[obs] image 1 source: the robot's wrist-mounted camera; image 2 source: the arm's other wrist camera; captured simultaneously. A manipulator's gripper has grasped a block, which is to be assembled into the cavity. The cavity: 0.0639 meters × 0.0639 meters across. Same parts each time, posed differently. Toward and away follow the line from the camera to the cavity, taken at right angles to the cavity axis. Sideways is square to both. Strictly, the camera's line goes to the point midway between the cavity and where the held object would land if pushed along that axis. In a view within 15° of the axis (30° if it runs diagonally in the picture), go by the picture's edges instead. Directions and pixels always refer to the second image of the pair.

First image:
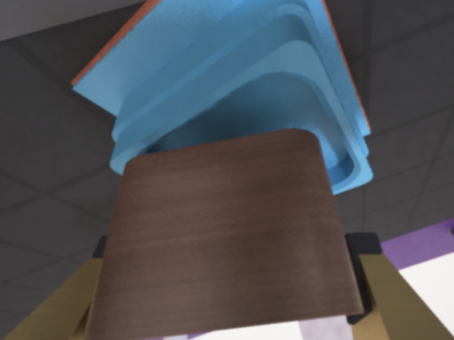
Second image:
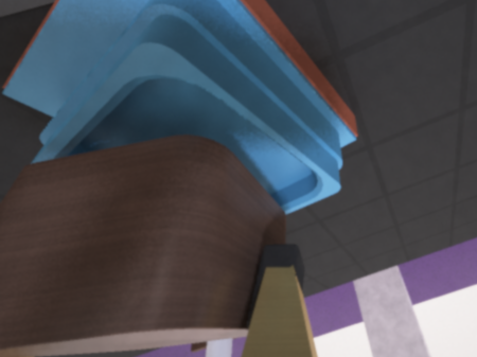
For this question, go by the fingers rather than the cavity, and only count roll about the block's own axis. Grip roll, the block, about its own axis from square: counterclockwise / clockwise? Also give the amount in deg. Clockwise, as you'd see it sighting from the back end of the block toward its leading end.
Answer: 9° counterclockwise
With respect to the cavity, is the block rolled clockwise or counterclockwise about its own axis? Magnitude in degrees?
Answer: 23° clockwise
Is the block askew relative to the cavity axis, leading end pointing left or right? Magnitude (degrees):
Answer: 1° left
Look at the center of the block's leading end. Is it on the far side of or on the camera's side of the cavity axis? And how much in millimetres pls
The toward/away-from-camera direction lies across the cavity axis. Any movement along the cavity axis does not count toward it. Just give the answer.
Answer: 5.3 mm to the far side

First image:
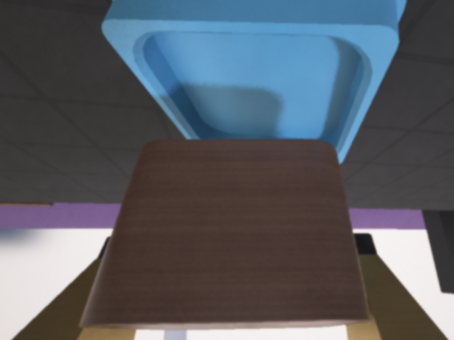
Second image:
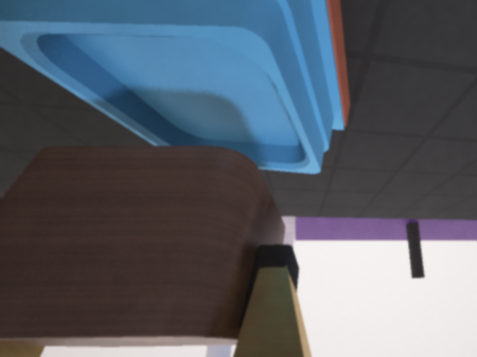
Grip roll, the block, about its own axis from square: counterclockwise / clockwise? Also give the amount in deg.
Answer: 0°
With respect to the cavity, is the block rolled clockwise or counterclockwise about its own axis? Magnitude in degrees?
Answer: 4° clockwise
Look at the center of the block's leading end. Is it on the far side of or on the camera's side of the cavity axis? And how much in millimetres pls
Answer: 8.9 mm to the far side

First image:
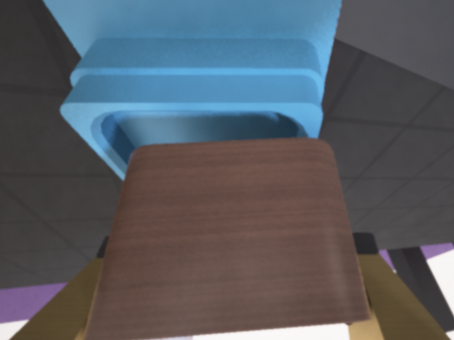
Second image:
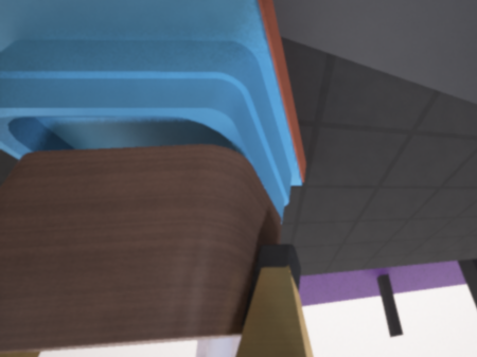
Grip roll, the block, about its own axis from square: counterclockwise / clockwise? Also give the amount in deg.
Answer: 0°
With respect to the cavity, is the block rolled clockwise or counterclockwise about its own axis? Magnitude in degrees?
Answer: 0°
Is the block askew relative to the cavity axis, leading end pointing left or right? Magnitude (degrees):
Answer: 4° left
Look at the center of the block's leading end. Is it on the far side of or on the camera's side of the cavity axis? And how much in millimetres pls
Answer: 9.1 mm to the camera's side

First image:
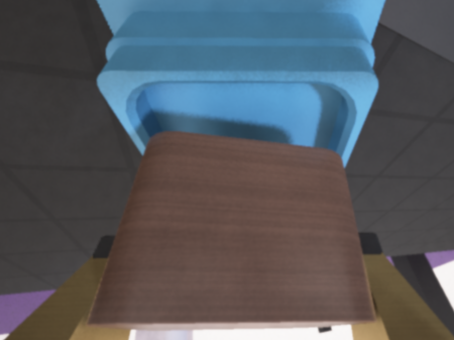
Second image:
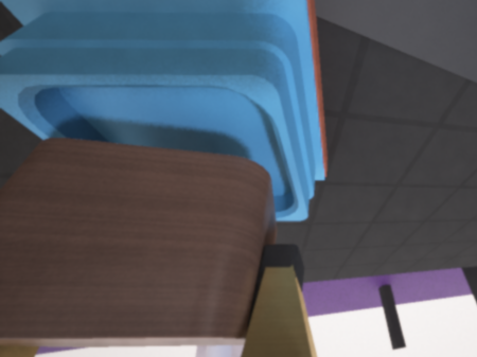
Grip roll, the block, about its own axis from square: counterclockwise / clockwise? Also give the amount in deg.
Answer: 10° clockwise
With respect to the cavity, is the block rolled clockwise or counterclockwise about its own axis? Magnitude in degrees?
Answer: 10° clockwise
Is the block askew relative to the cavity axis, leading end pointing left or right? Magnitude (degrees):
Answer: 1° left
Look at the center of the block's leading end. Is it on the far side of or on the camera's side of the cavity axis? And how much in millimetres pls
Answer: 5.8 mm to the far side

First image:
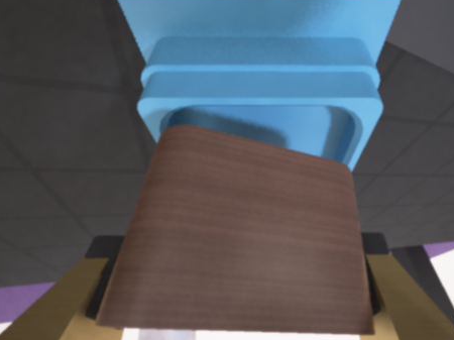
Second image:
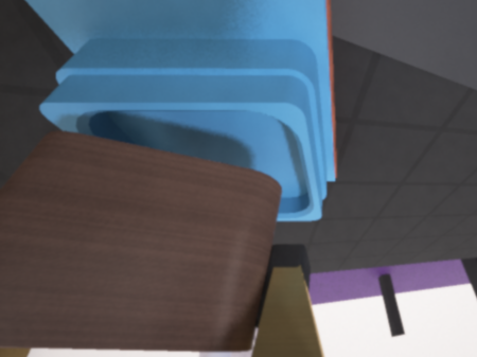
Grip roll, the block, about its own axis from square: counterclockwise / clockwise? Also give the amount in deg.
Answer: 18° clockwise
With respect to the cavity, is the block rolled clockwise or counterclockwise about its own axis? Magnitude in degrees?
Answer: 18° clockwise
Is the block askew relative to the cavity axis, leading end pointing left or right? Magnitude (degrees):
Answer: 1° right
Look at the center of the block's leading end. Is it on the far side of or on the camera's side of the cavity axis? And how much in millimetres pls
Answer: 0.5 mm to the camera's side
